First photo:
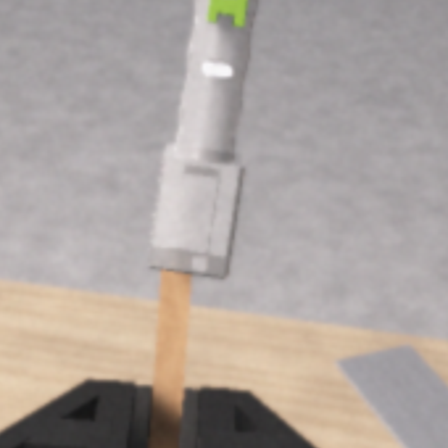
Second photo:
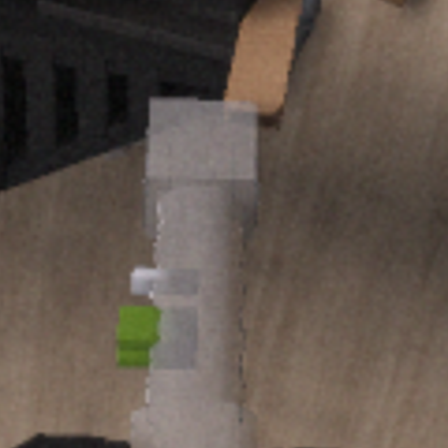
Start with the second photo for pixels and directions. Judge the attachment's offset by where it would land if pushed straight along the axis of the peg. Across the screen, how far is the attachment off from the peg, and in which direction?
4.1 mm to the left
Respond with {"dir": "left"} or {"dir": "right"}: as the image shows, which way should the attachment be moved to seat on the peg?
{"dir": "right"}
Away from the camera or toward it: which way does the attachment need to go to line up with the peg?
toward
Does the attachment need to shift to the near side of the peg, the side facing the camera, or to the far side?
near
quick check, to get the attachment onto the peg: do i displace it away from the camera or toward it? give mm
toward the camera, 1.6 mm
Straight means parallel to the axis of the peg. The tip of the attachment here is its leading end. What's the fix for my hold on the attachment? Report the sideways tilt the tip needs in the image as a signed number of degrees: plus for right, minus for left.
7.8°
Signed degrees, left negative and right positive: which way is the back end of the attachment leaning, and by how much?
+7.8°
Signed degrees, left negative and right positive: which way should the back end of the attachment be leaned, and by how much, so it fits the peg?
-7.8°
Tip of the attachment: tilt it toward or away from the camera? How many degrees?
Away, 3.4°
